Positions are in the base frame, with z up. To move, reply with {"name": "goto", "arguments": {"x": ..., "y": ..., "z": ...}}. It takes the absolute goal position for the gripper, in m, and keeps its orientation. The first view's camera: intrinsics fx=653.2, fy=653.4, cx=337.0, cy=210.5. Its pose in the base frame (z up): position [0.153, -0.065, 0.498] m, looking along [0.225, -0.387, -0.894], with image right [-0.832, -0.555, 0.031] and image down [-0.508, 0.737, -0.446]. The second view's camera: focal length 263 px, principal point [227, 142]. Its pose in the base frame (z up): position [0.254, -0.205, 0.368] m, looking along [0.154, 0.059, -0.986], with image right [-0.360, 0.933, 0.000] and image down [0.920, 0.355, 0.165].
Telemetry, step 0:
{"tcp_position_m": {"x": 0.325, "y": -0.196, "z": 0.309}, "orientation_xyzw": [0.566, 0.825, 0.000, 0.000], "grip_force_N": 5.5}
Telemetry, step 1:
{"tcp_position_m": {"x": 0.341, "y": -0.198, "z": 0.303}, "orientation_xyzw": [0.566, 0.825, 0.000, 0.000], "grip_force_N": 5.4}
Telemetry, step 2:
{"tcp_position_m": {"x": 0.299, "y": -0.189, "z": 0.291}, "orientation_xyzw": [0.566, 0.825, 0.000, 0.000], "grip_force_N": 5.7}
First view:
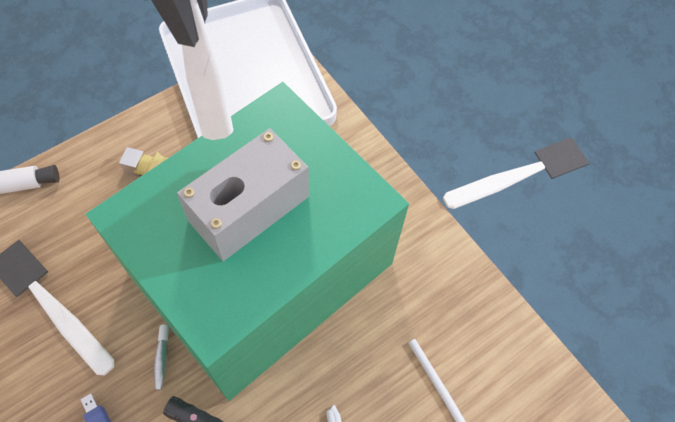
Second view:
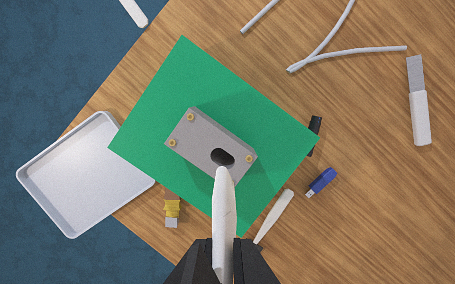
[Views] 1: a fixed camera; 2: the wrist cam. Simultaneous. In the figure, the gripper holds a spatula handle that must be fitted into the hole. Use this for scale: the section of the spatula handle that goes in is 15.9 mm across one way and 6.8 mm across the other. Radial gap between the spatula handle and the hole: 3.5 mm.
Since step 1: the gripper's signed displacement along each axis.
{"x": -0.042, "y": 0.009, "z": -0.012}
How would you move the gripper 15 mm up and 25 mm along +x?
{"name": "goto", "arguments": {"x": 0.324, "y": -0.189, "z": 0.306}}
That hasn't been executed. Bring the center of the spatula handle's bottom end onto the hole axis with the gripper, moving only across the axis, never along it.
{"name": "goto", "arguments": {"x": 0.304, "y": -0.190, "z": 0.291}}
